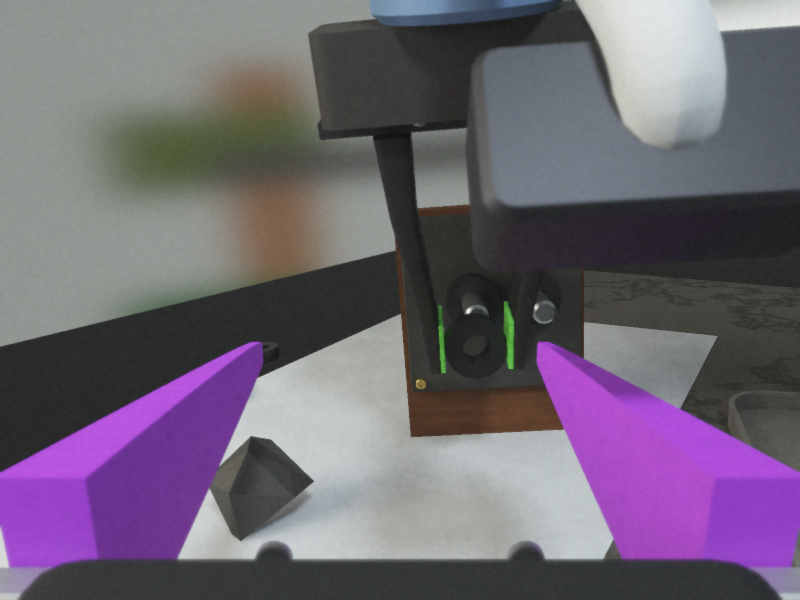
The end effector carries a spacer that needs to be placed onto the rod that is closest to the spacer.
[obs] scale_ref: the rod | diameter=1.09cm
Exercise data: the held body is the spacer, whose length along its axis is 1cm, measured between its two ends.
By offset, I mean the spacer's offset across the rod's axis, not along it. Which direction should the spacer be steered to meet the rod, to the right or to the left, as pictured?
It should be steered to the right.

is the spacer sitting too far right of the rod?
no

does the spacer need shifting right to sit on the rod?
yes

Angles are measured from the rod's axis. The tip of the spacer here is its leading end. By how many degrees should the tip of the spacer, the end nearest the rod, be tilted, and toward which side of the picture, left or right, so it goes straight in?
5° to the right

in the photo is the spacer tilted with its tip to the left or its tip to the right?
left

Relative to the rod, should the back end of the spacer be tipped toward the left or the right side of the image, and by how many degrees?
Toward the left side, 5 degrees

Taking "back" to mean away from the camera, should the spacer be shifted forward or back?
forward

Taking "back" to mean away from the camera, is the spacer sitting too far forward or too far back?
too far back

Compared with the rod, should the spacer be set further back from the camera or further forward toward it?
Further forward
